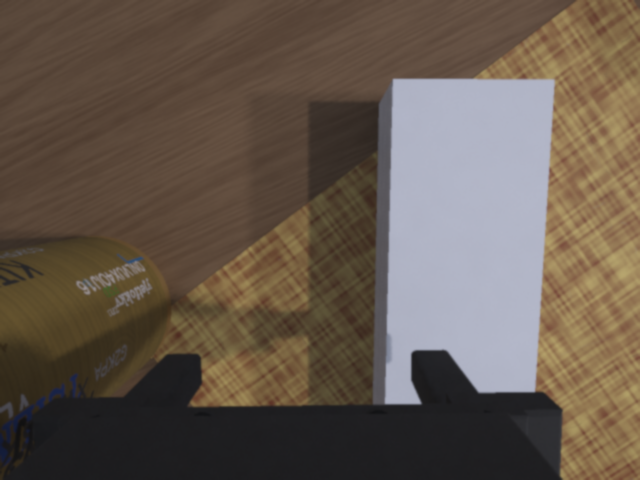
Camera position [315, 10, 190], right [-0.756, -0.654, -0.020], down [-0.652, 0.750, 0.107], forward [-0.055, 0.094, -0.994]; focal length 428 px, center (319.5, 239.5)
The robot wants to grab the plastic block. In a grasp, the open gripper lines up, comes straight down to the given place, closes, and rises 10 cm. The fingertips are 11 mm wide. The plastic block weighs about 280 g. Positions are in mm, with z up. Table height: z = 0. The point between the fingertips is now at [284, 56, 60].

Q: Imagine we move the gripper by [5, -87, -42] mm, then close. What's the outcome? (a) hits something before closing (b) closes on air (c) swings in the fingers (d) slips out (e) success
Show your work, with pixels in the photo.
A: Open fingertips: [363, 159] and [532, 155]
Their height above the table: 18 mm
Way in: clear.
The fingers overlap it by 22 mm from their tips.
Width at the pads: 53 mm
Once gripped, the pads press on it head-on.
Weight: about 280 g
Center of mass: [448, 277], 48 mm horizontally from the middle of where it's gripped
The pads can hold that.
Answer: e
